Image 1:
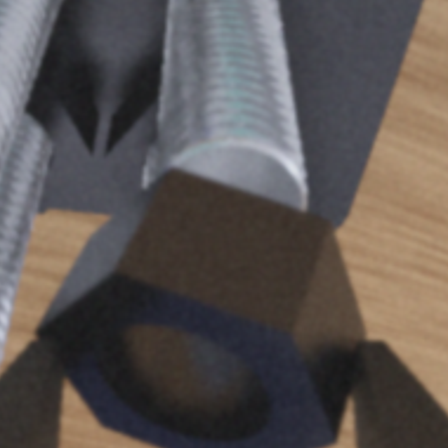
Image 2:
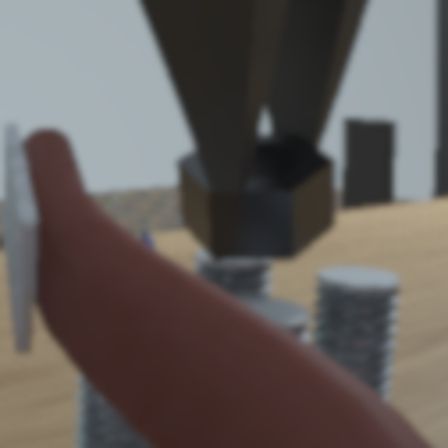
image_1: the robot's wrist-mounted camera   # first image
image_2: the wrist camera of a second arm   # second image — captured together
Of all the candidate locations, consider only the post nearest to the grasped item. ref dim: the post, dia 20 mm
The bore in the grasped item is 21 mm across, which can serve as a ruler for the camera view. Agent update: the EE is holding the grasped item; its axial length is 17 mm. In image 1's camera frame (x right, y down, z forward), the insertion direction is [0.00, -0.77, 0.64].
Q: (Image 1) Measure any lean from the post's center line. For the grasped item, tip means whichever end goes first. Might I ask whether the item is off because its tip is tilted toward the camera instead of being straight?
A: Yes
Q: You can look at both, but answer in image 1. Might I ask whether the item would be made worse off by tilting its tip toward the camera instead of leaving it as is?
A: Yes
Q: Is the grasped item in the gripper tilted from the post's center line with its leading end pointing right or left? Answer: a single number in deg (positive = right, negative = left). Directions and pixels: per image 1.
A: 19
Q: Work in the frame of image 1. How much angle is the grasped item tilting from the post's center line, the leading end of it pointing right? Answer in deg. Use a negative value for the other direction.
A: 19
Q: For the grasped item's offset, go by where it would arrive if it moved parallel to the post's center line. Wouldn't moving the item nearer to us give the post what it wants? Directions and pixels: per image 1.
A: Yes
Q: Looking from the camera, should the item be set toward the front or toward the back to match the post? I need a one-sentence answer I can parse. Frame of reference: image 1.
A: It should be set toward the front.
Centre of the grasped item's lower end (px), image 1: (228, 280)
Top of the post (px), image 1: (230, 205)
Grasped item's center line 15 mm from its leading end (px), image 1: (188, 374)
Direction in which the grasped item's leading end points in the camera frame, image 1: [0.32, -0.78, 0.54]
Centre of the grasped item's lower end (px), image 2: (257, 226)
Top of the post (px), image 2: (233, 253)
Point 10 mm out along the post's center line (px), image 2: (235, 212)
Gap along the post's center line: 7.3 mm
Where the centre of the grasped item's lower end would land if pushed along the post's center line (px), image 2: (256, 257)
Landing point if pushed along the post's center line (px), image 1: (227, 242)
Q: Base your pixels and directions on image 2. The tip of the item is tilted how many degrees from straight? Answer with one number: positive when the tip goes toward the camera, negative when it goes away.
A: -19°
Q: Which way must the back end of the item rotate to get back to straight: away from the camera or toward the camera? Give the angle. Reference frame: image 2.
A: Away from the camera, 19°
